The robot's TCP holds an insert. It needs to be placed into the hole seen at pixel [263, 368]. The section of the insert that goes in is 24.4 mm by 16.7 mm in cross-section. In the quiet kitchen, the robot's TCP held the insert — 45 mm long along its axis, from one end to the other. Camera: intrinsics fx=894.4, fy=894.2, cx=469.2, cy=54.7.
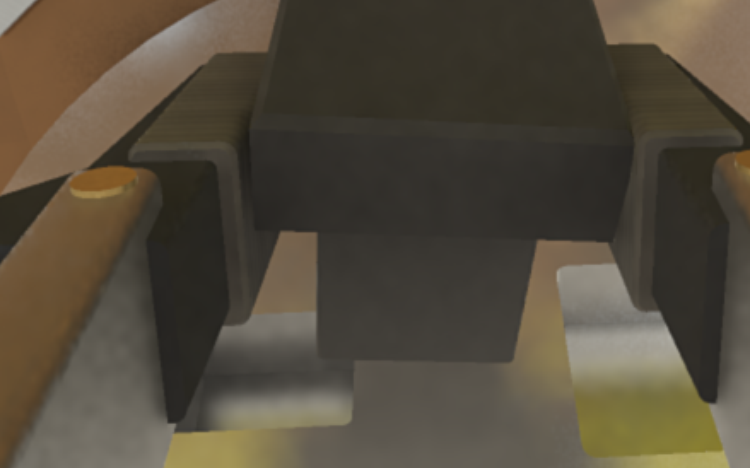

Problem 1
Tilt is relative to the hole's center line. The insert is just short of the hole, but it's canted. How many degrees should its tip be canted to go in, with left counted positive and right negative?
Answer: -7°
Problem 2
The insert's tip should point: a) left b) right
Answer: b
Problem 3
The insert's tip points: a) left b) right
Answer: a
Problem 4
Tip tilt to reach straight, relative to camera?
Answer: 6° away from the camera.
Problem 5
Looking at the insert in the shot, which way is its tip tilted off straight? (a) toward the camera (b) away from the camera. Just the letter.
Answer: a
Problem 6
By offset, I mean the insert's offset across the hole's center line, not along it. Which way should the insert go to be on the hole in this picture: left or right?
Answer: left
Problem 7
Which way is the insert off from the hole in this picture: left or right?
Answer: right
